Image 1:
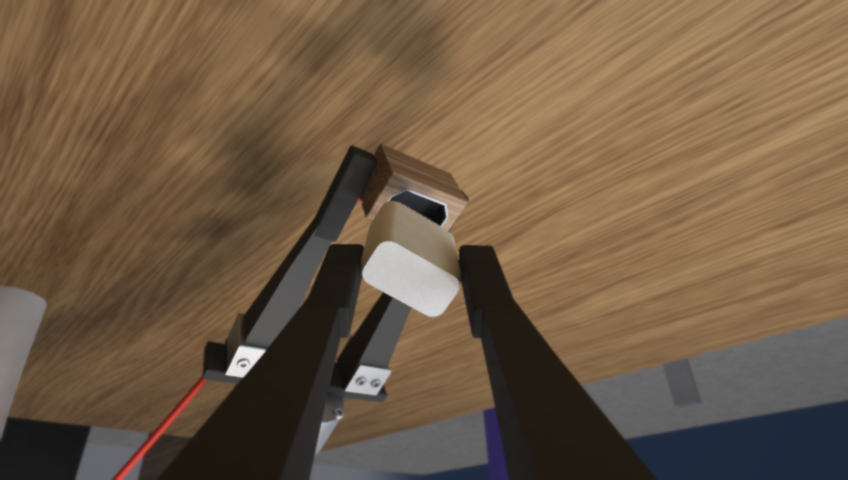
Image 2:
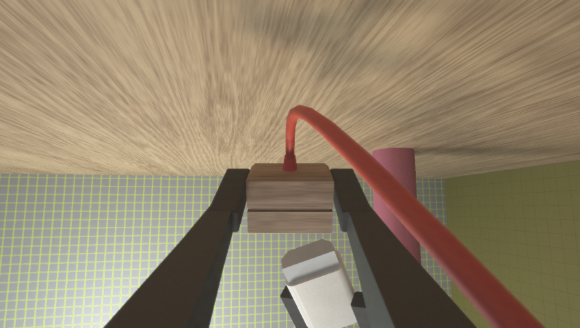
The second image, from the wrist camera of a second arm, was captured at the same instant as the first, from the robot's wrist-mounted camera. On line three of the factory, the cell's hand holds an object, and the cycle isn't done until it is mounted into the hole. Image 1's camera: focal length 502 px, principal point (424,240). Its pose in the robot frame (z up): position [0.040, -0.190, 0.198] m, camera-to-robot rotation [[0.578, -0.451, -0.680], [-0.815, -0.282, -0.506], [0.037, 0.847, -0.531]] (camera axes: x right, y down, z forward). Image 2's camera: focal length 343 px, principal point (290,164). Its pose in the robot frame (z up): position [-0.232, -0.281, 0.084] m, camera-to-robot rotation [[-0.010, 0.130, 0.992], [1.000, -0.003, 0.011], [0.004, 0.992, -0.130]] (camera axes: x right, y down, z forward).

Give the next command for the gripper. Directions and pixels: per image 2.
Tilt the object's back end 20 degrees left and 8 degrees towards the camera, pivoting on its tip. Roll it 3 degrees counterclockwise, as seen from its back end. Move the object 7.2 mm left. Then slide it straight in.
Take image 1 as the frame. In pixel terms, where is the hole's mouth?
(418,210)
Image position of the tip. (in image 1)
(411,226)
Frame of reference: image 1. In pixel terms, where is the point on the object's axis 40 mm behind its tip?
(411,276)
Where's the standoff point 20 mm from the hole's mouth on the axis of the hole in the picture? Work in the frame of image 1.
(433,242)
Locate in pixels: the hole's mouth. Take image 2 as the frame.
(289,222)
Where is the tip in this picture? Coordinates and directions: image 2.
(306,251)
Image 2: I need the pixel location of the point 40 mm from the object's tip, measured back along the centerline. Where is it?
(333,314)
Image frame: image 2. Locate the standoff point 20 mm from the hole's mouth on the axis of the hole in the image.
(289,263)
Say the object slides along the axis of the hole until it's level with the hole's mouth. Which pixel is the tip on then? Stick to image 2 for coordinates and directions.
(306,222)
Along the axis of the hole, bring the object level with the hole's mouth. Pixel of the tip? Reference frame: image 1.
(402,204)
